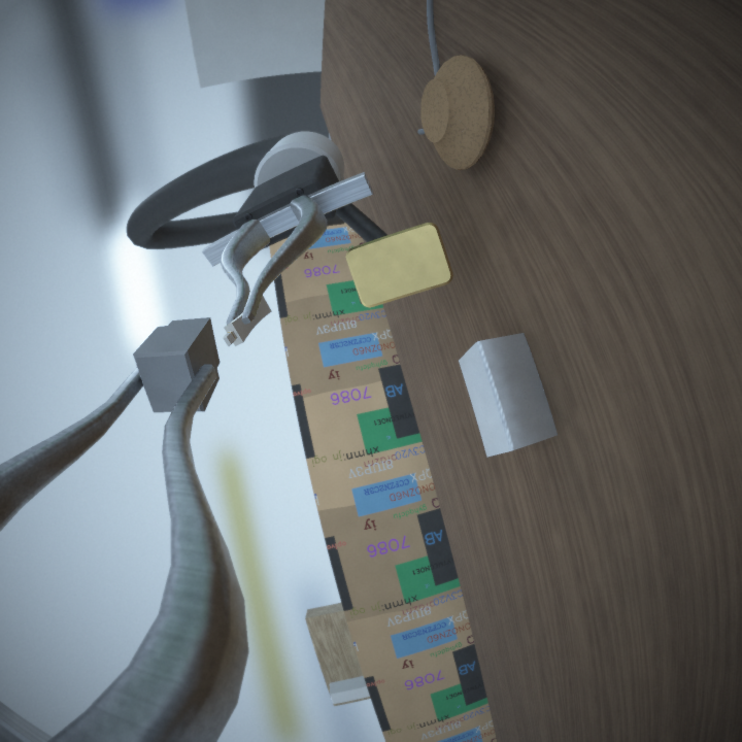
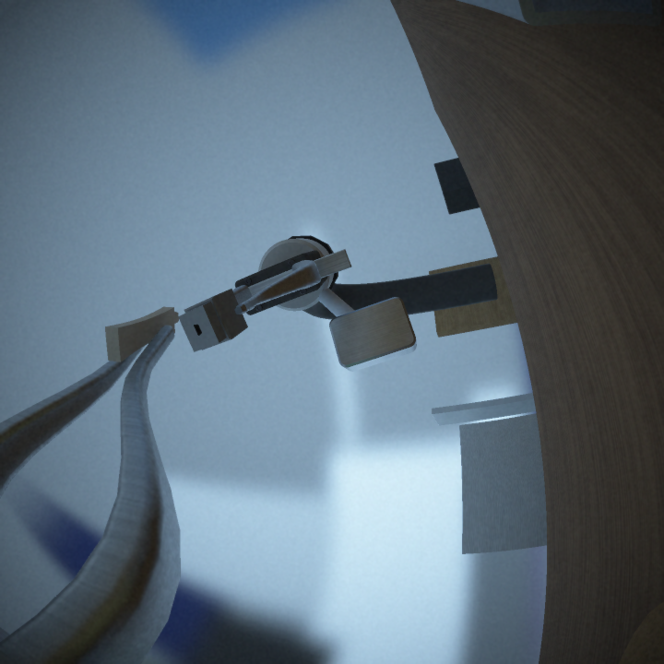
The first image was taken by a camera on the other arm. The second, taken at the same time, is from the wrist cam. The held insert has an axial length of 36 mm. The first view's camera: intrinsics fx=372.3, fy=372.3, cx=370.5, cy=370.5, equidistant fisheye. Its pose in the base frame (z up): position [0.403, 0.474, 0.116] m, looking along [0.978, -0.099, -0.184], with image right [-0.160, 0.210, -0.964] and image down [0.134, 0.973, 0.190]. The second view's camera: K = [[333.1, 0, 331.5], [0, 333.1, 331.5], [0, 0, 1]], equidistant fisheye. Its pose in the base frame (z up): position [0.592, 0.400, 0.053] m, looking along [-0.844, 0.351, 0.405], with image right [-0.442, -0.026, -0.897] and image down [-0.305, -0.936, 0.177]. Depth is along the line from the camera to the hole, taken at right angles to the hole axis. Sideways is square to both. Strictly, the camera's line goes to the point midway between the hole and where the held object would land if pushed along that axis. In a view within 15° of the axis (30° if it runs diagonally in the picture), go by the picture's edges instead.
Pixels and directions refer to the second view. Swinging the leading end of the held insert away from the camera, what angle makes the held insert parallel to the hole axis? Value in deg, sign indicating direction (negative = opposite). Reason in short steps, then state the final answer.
If it were straight, the held insert would be seen about 39° from end-on
It's seen about 29° from end-on
Its tail end leans 39 - 29 = 10° toward the camera, so its leading end points away from the camera
So: -10

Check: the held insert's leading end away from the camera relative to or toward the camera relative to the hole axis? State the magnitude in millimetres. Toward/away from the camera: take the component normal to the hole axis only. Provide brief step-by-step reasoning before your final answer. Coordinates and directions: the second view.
The second view: leading end at (176, 317), hole at (198, 329)
The first view: leading end at (227, 341), hole at (196, 341)
Let g be the gap along the axis, d the offset away from the second view's camera, and s the offset downward in the second view
s ≈ -7.6 mm
In the second view it looks 4.4 mm out along the axis: 0.6 g + 0.8 d + 0.04 s = 4.4
In the first view it looks 6.4 mm out along the axis: 0.56 g - 0.54 d + 0.63 s = 6.4
Solving: g = 14.9 mm, d = -5.3 mm
So: Toward, 5.3 mm

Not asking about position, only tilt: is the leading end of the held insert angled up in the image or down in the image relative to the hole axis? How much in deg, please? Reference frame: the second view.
Down, 1°

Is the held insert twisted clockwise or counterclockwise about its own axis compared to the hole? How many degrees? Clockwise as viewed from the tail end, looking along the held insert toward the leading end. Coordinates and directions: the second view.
Clockwise, 25°
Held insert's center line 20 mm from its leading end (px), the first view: (248, 319)
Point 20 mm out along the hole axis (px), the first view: (214, 315)
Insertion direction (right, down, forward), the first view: [0.08, 0.52, -0.85]
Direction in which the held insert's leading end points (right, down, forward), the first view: [-0.10, 0.50, -0.86]
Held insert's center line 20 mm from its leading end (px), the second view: (146, 329)
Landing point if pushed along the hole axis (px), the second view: (199, 306)
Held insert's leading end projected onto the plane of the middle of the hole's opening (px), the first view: (215, 363)
